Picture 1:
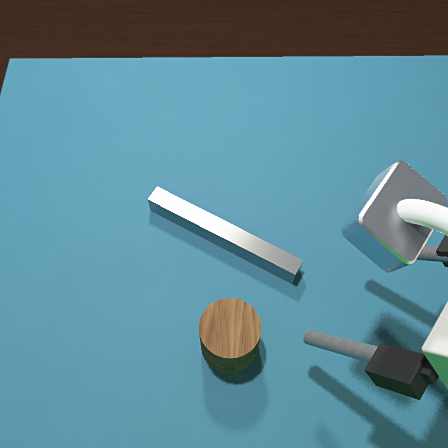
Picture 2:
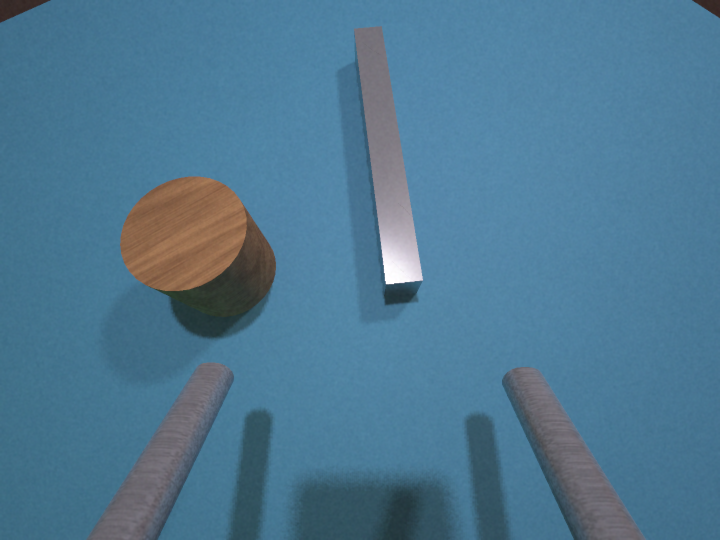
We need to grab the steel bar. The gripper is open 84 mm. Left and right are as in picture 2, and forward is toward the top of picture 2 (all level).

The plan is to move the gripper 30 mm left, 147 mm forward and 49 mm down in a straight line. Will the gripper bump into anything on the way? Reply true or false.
true
